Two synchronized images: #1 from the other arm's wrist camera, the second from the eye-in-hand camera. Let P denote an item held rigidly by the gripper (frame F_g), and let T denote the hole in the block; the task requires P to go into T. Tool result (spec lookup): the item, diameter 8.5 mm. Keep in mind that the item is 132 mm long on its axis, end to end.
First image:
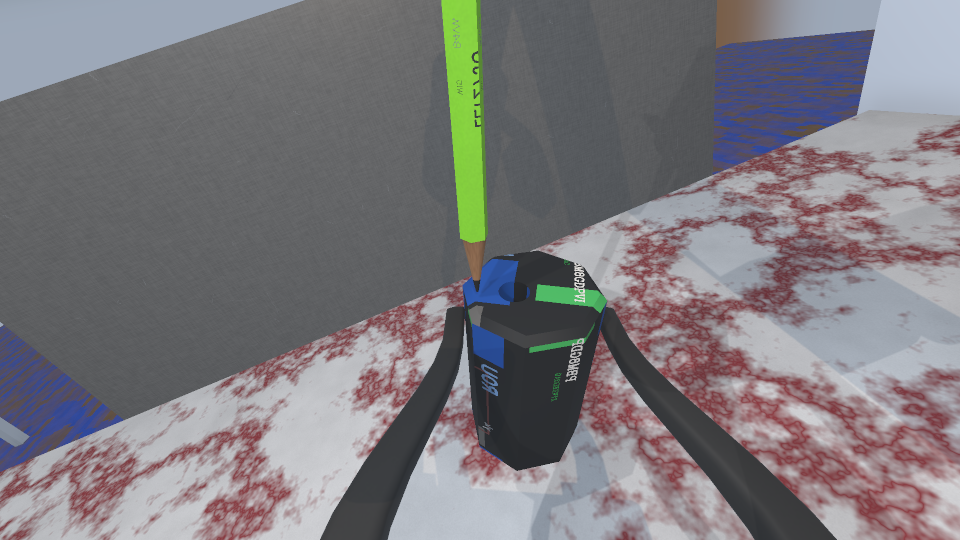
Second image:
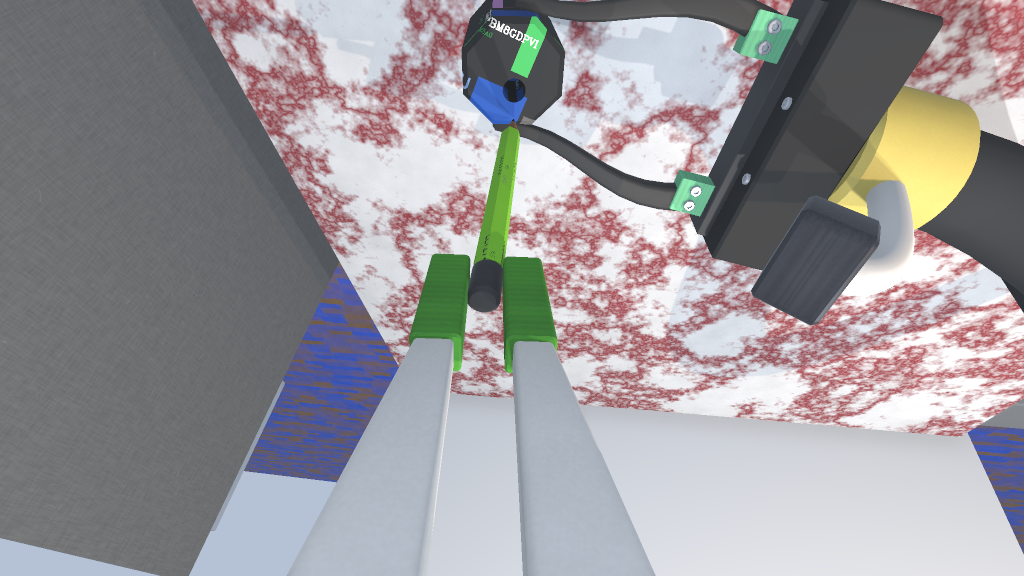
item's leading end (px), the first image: [477, 291]
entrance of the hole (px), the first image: [514, 291]
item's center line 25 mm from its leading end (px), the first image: [473, 220]
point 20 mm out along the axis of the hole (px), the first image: [516, 240]
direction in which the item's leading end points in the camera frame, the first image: [0.04, 0.83, 0.55]
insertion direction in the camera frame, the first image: [0.03, 0.79, 0.62]
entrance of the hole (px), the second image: [514, 90]
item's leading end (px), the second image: [513, 120]
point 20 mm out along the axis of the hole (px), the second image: [515, 104]
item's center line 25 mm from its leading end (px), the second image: [510, 140]
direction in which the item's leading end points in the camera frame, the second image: [0.06, -0.61, 0.79]
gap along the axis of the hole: 2.5 mm
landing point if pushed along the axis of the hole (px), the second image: [513, 118]
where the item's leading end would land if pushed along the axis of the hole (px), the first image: [477, 297]
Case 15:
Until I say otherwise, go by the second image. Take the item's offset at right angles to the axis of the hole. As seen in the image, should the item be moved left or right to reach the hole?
Right
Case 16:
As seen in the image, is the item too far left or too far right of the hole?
Too far left
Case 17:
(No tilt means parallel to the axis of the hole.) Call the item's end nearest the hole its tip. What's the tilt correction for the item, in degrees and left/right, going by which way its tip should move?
5° left
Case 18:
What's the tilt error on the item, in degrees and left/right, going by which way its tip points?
5° right
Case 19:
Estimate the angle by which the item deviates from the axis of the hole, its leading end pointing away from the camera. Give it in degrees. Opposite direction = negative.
1
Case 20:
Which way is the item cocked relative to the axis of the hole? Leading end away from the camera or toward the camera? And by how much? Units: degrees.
away, 1 degree
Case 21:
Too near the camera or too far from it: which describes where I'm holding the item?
Too far from it.
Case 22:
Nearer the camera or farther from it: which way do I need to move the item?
Nearer the camera.
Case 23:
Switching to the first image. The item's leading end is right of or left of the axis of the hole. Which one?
left
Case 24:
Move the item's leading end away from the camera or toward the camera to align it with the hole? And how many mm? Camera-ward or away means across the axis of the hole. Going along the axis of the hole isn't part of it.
away, 2.7 mm
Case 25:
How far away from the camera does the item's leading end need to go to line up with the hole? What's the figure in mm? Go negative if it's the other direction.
2.7
